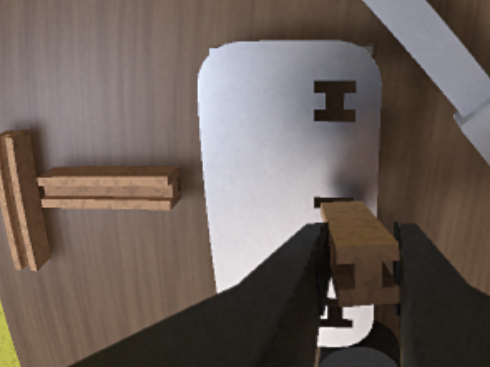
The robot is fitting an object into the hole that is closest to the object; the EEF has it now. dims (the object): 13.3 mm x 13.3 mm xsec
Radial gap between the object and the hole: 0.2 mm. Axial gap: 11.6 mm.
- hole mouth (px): (333, 215)
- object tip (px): (341, 222)
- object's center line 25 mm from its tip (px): (349, 238)
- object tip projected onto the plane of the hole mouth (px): (344, 208)
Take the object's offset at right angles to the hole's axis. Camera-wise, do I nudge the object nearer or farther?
farther
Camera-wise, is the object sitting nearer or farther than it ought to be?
nearer
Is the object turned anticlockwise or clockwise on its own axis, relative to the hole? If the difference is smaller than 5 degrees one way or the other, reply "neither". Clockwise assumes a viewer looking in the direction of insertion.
neither
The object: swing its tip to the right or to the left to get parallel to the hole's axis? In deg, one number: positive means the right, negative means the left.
6.7
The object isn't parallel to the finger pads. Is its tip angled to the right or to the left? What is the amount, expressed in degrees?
left, 9.6 degrees
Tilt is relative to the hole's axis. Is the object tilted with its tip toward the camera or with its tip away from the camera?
It's tilted 14.3° with its tip away from the camera.
